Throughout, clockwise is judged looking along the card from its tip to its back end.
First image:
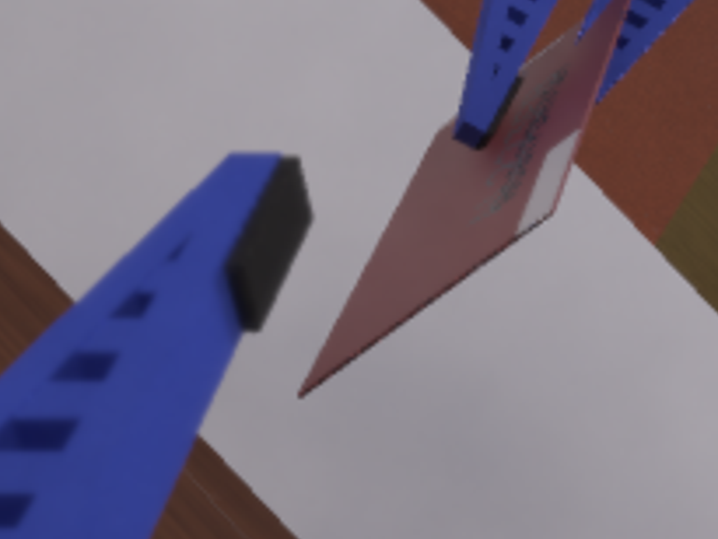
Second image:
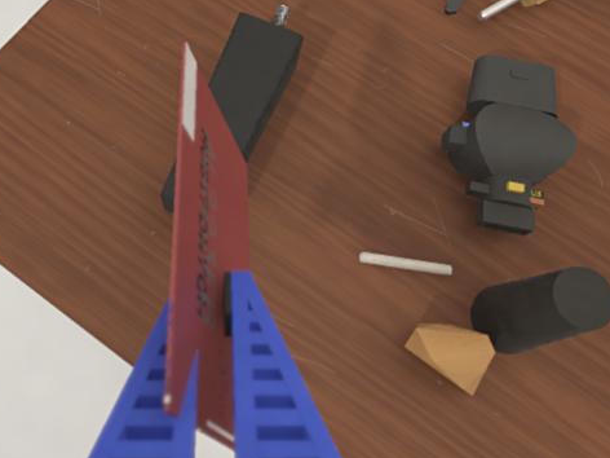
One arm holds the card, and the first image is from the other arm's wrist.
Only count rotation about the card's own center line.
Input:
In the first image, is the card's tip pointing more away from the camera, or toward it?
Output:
toward
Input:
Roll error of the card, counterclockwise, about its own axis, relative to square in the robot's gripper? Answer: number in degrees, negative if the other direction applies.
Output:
-18
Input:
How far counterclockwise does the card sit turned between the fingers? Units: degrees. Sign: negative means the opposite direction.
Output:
-18
